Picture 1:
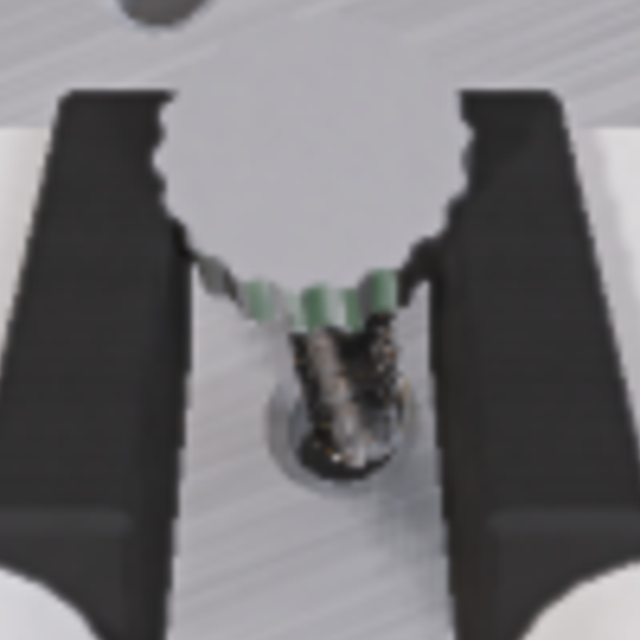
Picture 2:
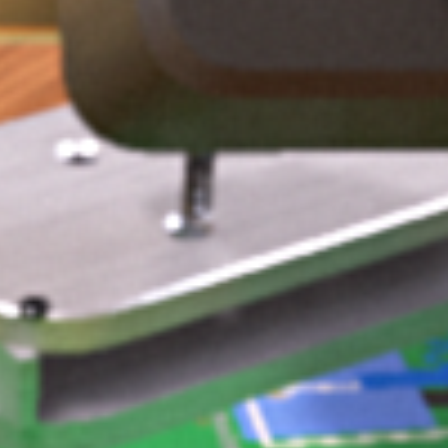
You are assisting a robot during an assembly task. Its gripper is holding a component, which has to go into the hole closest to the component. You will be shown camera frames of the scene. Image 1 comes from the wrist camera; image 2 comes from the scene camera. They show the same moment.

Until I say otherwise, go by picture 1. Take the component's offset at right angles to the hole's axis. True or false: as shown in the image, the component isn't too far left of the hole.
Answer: True

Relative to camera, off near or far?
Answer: Near

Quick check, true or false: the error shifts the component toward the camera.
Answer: True
